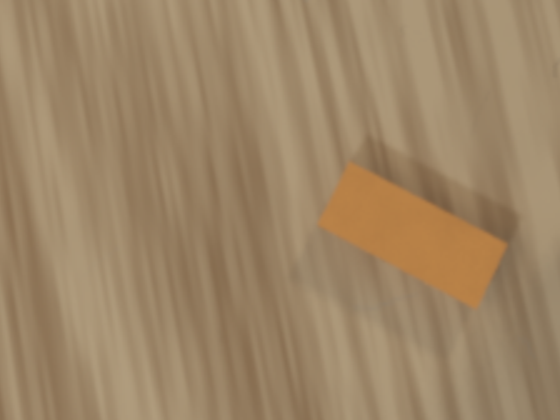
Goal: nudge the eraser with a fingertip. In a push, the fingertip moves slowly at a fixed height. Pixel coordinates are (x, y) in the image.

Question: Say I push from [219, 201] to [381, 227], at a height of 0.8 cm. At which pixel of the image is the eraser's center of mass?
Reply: [411, 234]

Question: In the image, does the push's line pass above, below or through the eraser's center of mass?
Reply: Through it

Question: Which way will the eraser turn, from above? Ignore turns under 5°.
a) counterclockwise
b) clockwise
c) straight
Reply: c
